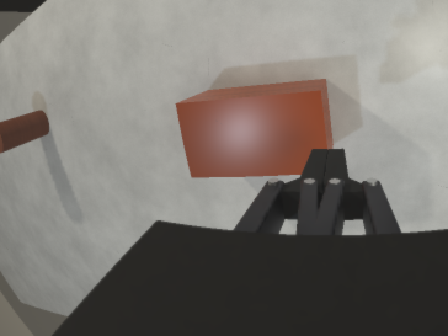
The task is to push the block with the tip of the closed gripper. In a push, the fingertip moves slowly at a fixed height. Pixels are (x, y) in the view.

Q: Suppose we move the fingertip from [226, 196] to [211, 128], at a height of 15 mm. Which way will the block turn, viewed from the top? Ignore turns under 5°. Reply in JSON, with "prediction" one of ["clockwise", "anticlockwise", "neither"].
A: {"prediction": "clockwise"}
